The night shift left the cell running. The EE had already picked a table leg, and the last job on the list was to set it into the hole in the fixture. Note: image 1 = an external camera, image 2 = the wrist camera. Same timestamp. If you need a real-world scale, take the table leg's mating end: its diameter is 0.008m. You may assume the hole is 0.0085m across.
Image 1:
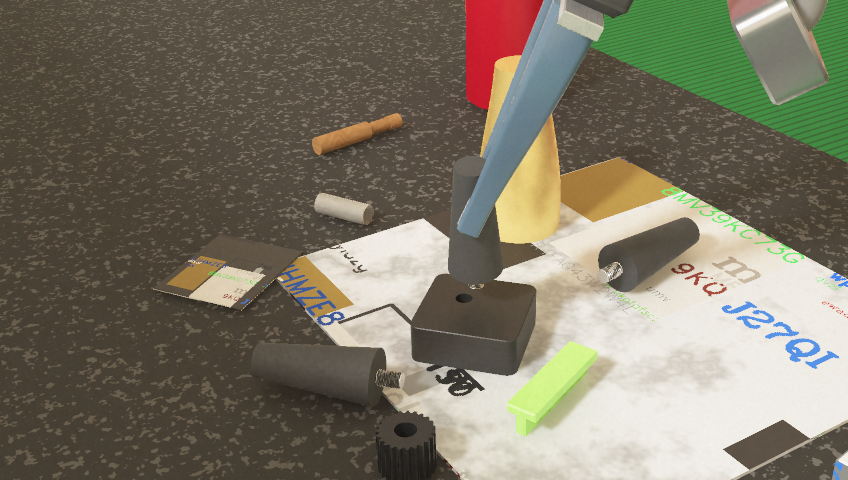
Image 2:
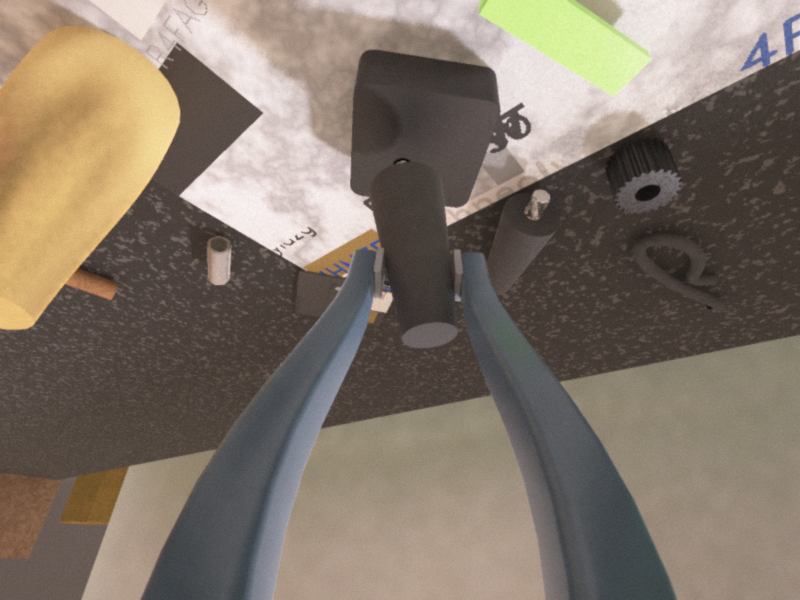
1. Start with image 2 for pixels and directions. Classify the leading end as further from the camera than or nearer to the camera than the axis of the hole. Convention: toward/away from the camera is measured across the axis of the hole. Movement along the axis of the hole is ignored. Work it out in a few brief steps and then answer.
Image 2: leading end at [402, 168], hole at [402, 166]
Image 1: leading end at [476, 284], hole at [463, 298]
Let g be the gap along the axis, d the offset away from image 2's camera, and s the offset to the right in image 2
s ≈ -0.2 mm
In image 2 it looks 0.9 mm out along the axis: 0.66 g + 0.75 d = 0.9
In image 1 it looks 6.2 mm across the axis (right is positive): -0.98 d - 0.19 s = 6.2
Solving: g = 8.5 mm, d = -6.3 mm
=> nearer
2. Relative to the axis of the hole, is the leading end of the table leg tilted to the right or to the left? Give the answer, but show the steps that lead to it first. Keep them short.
Leading end at [402, 168]
50 mm back along its center line: [420, 276]
If it were straight, that would be at [395, 276]
The difference has a component of 24.5 px to the right
At about 3.12 px/mm, that's 24.5 / 3.12 = 7.9 mm
Its rear end leans asin(7.9 / 50) = 9° that way, so its leading end points to the left
=> left
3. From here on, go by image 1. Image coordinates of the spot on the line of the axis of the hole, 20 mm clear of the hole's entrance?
[463, 264]
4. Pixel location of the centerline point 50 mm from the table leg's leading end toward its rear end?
[473, 203]
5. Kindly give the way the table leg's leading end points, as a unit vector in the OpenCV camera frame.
[0.06, 0.78, 0.62]
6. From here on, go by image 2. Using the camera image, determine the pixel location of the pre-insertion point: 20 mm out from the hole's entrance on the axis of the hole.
[400, 202]
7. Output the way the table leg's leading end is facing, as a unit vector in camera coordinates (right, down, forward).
[-0.11, -0.85, 0.52]
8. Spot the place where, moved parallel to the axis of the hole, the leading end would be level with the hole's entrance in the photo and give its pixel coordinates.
[403, 153]
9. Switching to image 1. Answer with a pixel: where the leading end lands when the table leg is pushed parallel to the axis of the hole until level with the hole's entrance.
[476, 299]
